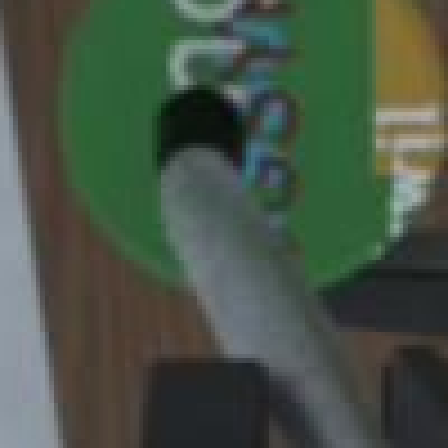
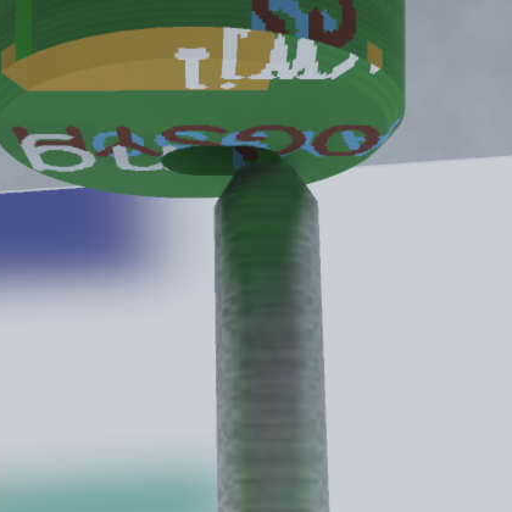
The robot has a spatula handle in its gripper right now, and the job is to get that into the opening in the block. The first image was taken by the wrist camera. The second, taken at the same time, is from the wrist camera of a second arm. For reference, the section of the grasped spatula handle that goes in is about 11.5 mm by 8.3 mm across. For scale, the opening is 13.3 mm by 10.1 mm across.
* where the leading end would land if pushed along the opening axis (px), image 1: [194, 187]

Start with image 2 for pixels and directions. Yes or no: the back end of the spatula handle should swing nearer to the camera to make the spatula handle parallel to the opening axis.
no
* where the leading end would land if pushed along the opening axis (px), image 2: [265, 163]
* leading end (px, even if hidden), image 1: [193, 189]
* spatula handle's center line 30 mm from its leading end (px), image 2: [271, 438]
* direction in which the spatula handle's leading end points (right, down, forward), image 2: [0.00, -0.98, 0.20]
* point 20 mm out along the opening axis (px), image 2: [221, 341]
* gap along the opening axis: 1.3 mm
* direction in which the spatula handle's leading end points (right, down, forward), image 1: [-0.18, -0.19, 0.96]
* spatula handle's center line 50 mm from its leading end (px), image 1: [267, 318]

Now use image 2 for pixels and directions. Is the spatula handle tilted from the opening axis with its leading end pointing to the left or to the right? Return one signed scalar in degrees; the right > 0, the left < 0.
-0.9
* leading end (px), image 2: [265, 174]
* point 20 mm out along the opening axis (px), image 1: [191, 184]
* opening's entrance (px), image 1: [199, 143]
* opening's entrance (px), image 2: [221, 161]

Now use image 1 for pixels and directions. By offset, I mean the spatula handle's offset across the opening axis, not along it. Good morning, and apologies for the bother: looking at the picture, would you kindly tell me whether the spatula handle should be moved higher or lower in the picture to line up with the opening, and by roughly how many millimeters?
Higher, by 4.9 mm

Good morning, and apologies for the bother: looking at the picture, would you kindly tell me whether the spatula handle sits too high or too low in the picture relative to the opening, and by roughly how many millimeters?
Too low, by 4.9 mm
